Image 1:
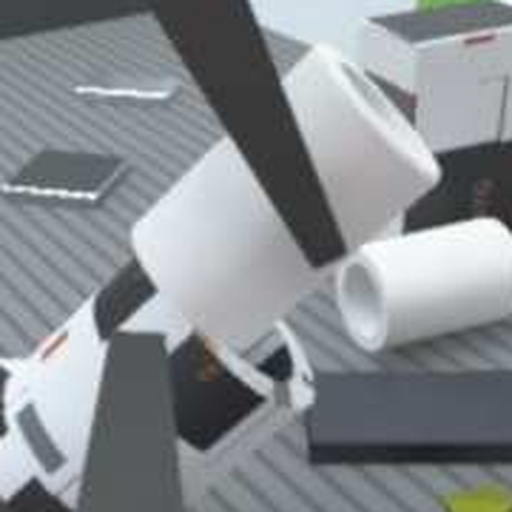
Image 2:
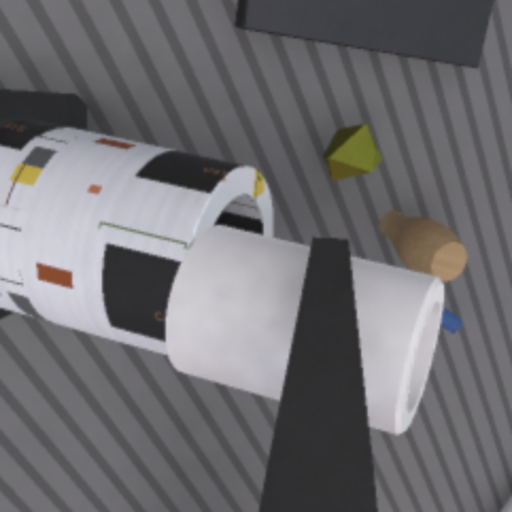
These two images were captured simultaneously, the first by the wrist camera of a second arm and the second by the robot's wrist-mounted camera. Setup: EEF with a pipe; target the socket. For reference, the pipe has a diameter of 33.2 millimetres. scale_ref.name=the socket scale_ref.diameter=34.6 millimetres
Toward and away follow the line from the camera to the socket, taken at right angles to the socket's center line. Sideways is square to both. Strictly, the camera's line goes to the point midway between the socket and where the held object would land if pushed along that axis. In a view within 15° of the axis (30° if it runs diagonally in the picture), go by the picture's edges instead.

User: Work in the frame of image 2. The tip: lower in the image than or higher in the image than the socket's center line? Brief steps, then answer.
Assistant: Tip at (205,299), socket at (232,267)
Gap along the axis ≈ 0.1 mm
Pushed straight in, it lands at (204,299)
Its miss has a component of 37.6 px down in the image
Scale that way ≈ 4.42 px/mm
Offset = 37.6 / 4.42 = 8.5 mm
So: Lower
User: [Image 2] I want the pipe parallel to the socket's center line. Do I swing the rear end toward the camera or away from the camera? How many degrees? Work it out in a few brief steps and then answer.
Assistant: If it were straight, the pipe would be seen about 66° from end-on
It's seen about 66° from end-on
Its rear end leans 66 - 66 = 0°
So: 0°
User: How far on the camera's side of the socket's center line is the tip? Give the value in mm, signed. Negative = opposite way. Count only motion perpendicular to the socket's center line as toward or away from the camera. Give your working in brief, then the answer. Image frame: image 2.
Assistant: Image 2: tip at (205,299), socket at (232,267)
Image 1: tip at (193,285), socket at (237,316)
Let g be the gap along the axis, d the offset away from image 2's camera, and s the offset downward in image 2
s ≈ 8.5 mm
In image 2 it looks -4.0 mm out along the axis: 0.92 g + 0.39 d - 0.01 s = -4.0
In image 1 it looks -10.6 mm across the axis (down is positive): 1.0 d - 0.02 s = -10.6
Solving: g = 0.2 mm, d = -10.4 mm
So: 10.4
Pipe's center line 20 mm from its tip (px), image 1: (265,218)
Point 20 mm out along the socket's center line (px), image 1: (308,253)
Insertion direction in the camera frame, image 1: [-0.69, 0.59, 0.41]
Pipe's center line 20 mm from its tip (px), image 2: (289,321)
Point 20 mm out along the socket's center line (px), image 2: (312,287)
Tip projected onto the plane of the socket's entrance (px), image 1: (192,285)
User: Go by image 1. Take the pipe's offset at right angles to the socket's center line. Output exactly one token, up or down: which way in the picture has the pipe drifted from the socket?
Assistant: up
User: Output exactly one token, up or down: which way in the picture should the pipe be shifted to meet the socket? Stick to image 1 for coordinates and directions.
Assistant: down
